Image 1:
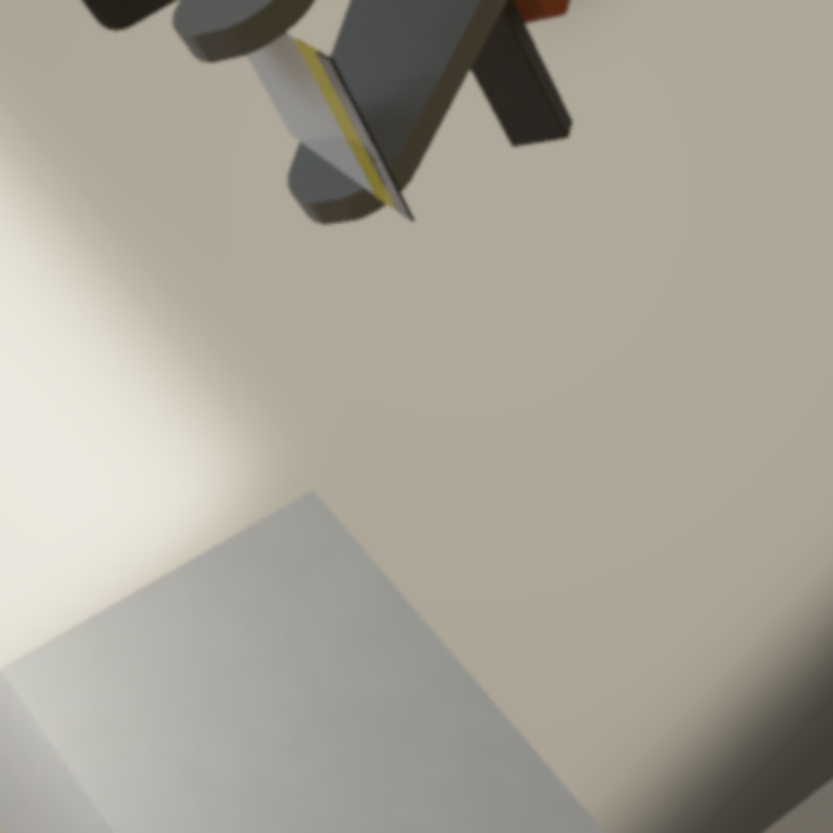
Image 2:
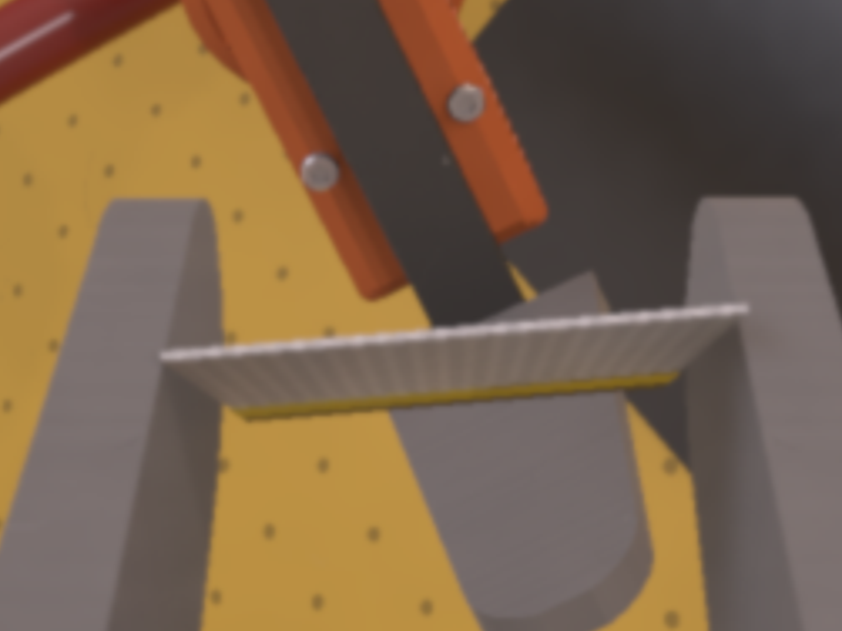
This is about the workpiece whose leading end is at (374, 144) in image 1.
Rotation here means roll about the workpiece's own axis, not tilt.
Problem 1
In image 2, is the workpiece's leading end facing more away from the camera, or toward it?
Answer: Away
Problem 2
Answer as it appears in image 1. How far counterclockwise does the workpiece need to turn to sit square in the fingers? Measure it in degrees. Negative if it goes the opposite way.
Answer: 4.6
